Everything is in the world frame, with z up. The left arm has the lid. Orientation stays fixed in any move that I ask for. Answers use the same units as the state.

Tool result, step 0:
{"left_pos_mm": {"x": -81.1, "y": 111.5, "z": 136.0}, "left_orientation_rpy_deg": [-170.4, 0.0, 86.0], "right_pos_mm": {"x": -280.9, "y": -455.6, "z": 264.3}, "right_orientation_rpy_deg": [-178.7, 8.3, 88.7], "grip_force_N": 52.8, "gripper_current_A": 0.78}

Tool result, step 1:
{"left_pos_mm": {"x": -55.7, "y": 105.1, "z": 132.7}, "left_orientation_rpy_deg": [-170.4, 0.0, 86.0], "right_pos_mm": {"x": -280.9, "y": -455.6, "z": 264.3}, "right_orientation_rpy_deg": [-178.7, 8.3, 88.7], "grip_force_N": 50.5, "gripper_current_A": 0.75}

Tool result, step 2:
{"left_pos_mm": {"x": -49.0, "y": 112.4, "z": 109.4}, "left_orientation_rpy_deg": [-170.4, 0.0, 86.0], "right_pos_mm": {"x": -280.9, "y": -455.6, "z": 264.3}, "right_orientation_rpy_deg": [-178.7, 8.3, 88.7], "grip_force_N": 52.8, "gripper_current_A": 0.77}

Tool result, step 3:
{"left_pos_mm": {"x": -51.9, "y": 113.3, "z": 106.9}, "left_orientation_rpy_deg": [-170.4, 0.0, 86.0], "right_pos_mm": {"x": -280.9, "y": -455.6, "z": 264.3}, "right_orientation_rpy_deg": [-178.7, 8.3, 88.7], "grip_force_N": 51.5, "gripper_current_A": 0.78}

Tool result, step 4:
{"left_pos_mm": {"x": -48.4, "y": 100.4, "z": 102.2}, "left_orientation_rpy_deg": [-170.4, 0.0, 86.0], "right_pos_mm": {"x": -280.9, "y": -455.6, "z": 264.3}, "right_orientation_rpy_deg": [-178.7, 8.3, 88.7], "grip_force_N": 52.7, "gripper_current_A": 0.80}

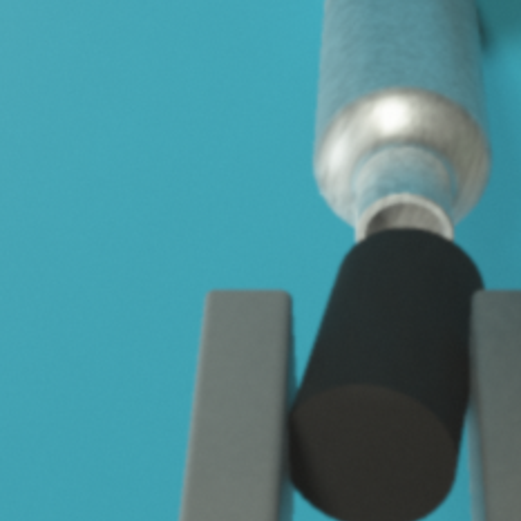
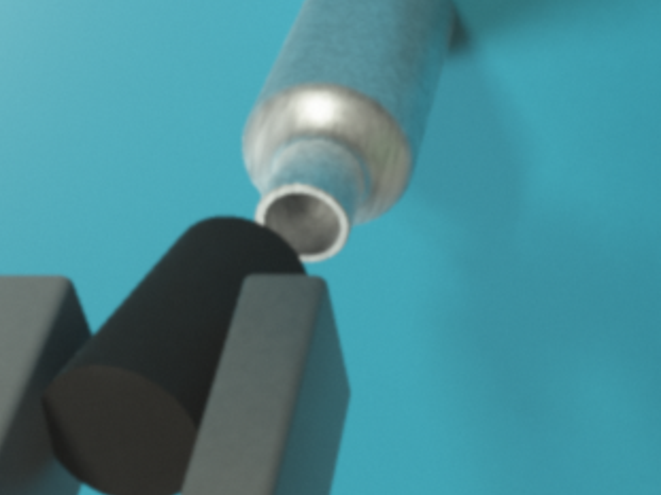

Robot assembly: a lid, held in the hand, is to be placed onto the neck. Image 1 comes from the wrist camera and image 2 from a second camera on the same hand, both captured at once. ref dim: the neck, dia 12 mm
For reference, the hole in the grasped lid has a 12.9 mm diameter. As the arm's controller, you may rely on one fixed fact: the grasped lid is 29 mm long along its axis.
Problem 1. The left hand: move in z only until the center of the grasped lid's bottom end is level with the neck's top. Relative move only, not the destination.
{"x": 0.0, "y": 0.0, "z": -26.0}
